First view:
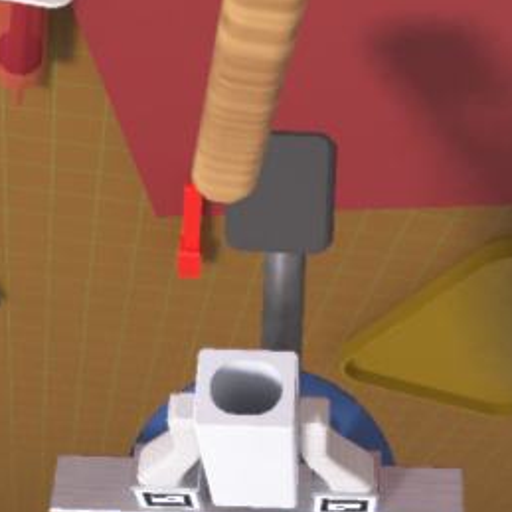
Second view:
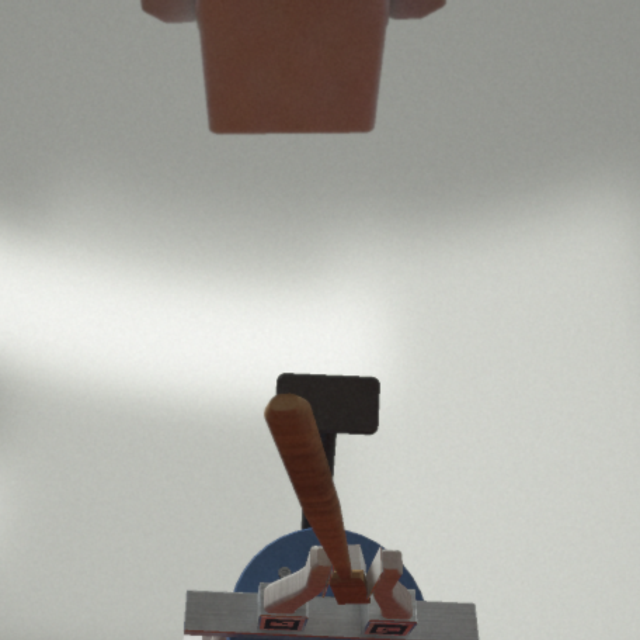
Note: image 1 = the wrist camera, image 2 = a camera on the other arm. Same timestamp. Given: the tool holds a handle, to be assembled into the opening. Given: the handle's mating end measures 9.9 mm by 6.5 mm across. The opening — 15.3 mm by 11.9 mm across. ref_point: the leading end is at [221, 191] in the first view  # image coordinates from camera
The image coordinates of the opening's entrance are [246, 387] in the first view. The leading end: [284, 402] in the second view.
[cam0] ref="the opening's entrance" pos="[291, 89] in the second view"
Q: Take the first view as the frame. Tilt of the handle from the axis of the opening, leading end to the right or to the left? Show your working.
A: Leading end at [221, 191]
30 mm back along its center line: [245, 82]
If it were straight, that would be at [206, 76]
The difference has a component of 38.2 px to the right
At about 7.48 px/mm, that's 38.2 / 7.48 = 5.1 mm
Its tail end leans asin(5.1 / 30) = 10° that way, so its leading end points to the left
Answer: Left

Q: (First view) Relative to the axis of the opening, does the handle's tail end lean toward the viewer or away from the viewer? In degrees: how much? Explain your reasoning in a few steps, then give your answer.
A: Leading end at [221, 191]
30 mm back along its center line: [245, 82]
If it were straight, that would be at [206, 76]
The difference has a component of 8.4 px toward the viewer
At about 6.04 px/mm, that's 8.4 / 6.04 = 1.4 mm
Its tail end leans asin(1.4 / 30) = 3° that way, so its leading end points away from the viewer
Answer: Toward, 3 degrees

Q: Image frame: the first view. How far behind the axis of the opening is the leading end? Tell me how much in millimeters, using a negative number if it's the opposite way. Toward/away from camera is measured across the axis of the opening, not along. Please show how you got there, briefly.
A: The first view: leading end at [221, 191], opening at [246, 387]
The second view: leading end at [284, 402], opening at [291, 89]
Let g be the gap along the axis, d the offset away from the first view's camera, and s the offset to the right in the first view
s ≈ 0.1 mm
In the first view it looks 30.8 mm out along the axis: 0.36 g + 0.93 d = 30.8
In the second view it looks 58.6 mm out along the axis: 0.78 g + 0.61 d + 0.12 s = 58.6
Solving: g = 70.6 mm, d = 5.8 mm
Answer: +5.8

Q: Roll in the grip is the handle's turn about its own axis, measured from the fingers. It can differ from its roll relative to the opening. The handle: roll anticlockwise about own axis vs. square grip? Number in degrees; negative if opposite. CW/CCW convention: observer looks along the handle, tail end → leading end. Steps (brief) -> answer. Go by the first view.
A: Across its leading end, its midline runs from [202, 188] to [240, 193]
Square in the fingers, that would run from [202, 188] to [240, 193]
So it's rolled about 0°
Answer: 0
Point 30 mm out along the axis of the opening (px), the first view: [238, 328]
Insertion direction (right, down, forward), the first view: [-0.03, 0.49, 0.87]
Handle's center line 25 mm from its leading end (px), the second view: [303, 456]
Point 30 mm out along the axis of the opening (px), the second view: [290, 245]
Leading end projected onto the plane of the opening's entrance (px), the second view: [283, 117]
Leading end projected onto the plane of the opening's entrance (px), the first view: [243, 363]

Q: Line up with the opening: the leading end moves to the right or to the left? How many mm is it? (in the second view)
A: Right, 1.0 mm
